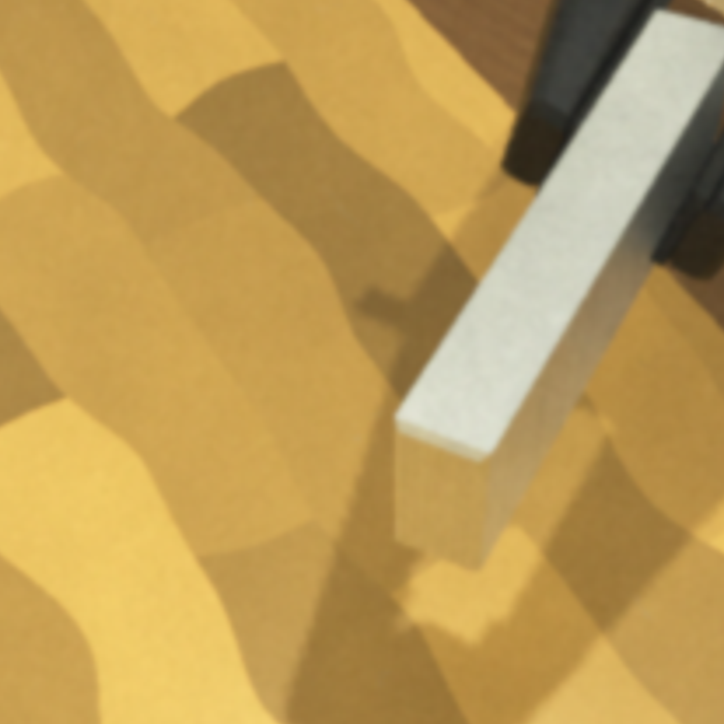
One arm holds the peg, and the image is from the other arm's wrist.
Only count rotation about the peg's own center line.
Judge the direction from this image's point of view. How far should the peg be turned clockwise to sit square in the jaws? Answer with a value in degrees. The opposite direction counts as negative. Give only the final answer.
16
